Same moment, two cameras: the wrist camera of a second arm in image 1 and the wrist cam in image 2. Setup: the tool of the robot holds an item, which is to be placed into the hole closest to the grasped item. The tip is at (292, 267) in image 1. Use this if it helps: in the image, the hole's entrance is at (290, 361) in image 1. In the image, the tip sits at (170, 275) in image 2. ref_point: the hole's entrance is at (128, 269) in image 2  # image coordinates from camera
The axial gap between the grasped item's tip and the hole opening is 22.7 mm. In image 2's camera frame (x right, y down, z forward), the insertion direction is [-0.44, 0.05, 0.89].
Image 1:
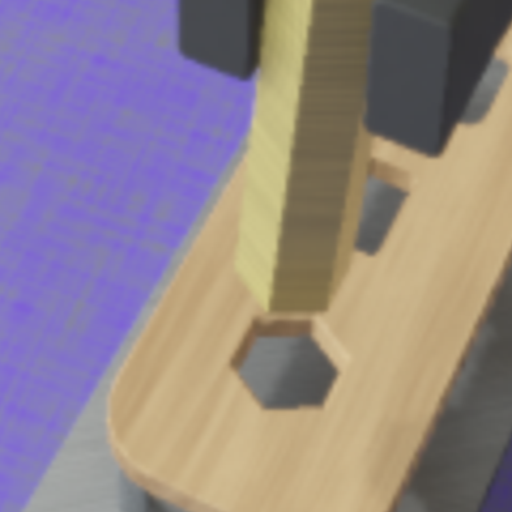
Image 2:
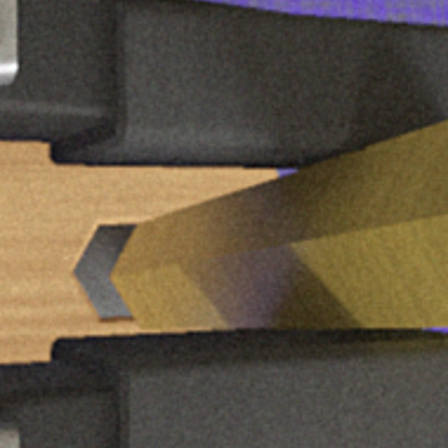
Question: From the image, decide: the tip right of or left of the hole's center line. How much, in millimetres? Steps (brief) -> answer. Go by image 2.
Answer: Tip at (170, 275), hole at (128, 269)
Gap along the axis ≈ 22.7 mm
Pushed straight in, it lands at (125, 275)
Its miss has a component of 2.8 px left
Scale that way ≈ 6.9 px/mm
Offset = 2.8 / 6.9 = 0.4 mm
Answer: Left, 0.4 mm

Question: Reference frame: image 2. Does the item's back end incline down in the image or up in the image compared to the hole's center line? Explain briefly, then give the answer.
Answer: Tip at (170, 275)
50 mm back along its center line: (318, 251)
If it were straight, that would be at (325, 275)
The difference has a component of 23.3 px up in the image
At about 11.12 px/mm, that's 23.3 / 11.12 = 2.1 mm
Its back end leans asin(2.1 / 50) = 2° that way, so its tip points down in the image
Answer: Up

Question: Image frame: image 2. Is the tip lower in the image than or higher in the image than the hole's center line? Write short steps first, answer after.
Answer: Tip at (170, 275), hole at (128, 269)
Gap along the axis ≈ 22.7 mm
Pushed straight in, it lands at (125, 275)
Its miss has a component of 5.8 px down in the image
Scale that way ≈ 6.96 px/mm
Offset = 5.8 / 6.96 = 0.8 mm
Answer: Lower

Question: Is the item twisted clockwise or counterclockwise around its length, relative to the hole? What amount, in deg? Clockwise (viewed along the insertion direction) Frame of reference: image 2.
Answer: 0 deg
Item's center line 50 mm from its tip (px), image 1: (327, 40)
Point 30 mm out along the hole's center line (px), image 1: (299, 242)
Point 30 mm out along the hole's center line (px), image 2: (190, 268)
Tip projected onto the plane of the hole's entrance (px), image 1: (286, 356)
